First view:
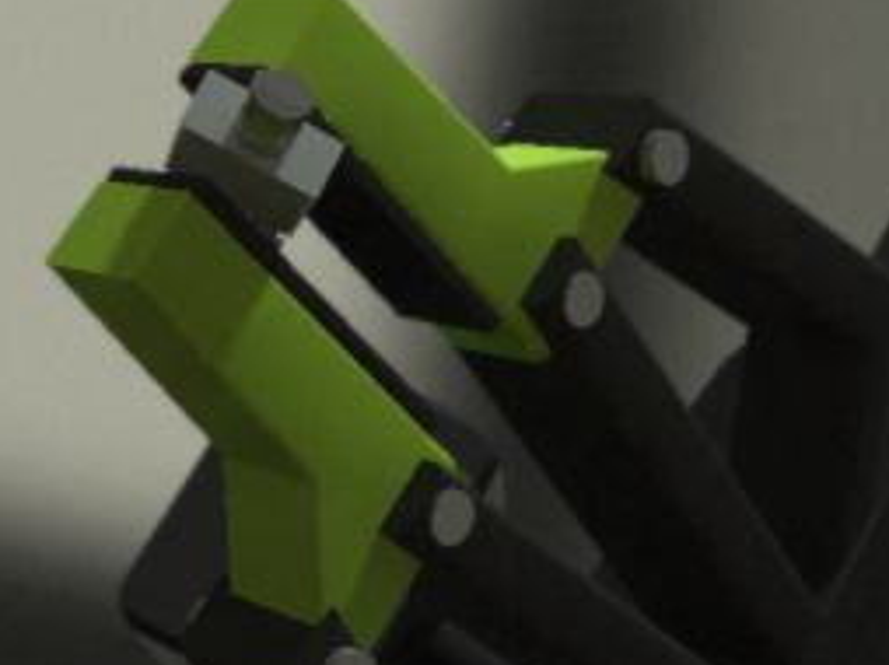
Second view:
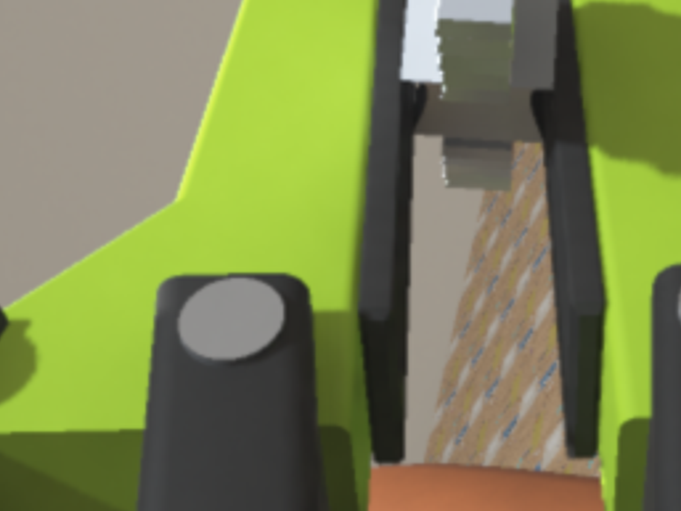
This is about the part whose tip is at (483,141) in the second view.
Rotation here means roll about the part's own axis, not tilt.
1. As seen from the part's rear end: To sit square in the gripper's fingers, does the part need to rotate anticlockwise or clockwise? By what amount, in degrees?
5.3° anticlockwise

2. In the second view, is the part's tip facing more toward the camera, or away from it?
away

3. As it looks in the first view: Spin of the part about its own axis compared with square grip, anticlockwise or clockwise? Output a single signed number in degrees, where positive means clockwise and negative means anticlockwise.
-5.3
